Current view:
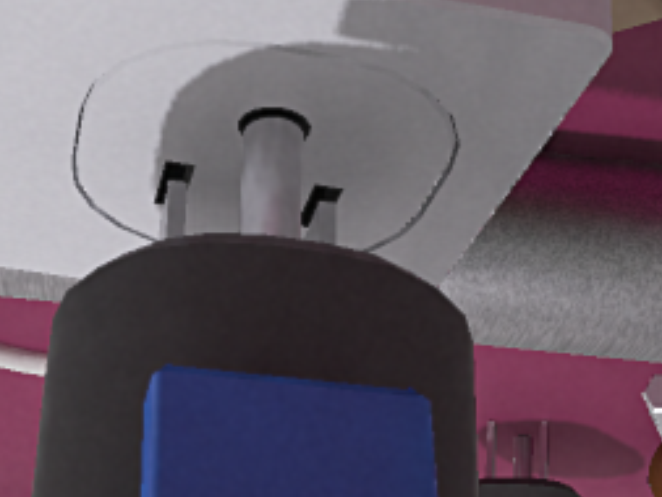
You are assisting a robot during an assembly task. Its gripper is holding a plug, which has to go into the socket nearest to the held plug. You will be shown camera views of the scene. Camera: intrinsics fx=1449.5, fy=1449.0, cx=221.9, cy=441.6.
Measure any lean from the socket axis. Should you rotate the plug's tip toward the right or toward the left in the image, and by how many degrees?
Toward the right, 1.5°

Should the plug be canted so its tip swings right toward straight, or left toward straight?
Right

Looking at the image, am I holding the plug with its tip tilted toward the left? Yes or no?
Yes

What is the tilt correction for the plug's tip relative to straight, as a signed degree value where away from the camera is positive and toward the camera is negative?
-4.7°

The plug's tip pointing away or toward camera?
away
